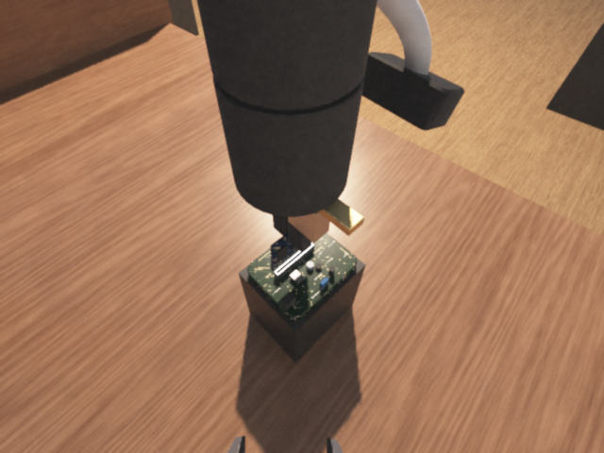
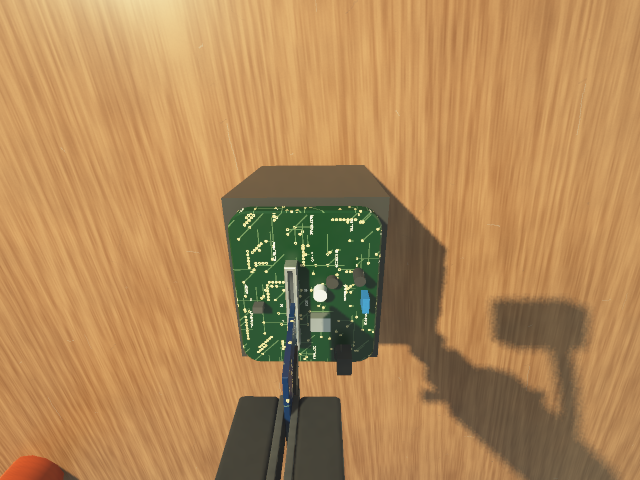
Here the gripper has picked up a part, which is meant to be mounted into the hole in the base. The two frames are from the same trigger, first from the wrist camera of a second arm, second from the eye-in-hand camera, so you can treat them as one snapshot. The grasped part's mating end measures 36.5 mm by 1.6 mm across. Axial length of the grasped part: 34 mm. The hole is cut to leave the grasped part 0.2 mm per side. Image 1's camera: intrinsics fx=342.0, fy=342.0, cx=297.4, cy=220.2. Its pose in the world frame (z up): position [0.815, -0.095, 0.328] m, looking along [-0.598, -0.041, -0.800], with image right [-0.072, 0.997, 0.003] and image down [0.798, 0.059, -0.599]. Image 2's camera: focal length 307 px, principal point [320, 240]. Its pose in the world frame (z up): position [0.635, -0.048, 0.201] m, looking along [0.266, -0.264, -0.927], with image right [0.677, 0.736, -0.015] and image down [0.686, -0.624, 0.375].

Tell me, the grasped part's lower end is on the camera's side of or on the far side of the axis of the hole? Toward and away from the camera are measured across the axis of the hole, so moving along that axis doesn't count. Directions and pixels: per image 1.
Camera's side

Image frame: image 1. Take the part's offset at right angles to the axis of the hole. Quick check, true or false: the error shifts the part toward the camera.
True

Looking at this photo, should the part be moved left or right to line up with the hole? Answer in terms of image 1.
It should be moved right.
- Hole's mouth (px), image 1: [294, 258]
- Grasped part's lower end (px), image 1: [290, 256]
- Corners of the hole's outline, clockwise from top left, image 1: [275, 271], [310, 243], [312, 244], [277, 273]
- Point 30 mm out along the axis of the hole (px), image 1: [294, 236]
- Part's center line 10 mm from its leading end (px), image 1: [290, 248]
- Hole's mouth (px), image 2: [292, 311]
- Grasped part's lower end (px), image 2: [294, 345]
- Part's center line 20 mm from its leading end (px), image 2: [291, 389]
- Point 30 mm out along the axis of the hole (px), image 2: [282, 369]
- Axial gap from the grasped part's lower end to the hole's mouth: 12.3 mm
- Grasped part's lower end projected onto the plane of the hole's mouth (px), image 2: [297, 324]
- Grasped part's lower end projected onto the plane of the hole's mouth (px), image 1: [290, 264]

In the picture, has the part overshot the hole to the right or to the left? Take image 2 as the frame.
It has overshot to the right.

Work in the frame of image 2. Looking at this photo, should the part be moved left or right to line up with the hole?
It should be moved left.

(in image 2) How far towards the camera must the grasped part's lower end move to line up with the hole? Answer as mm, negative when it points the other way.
5.6

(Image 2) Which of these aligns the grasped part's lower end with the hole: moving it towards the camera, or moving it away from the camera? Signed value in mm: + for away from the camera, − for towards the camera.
-5.6
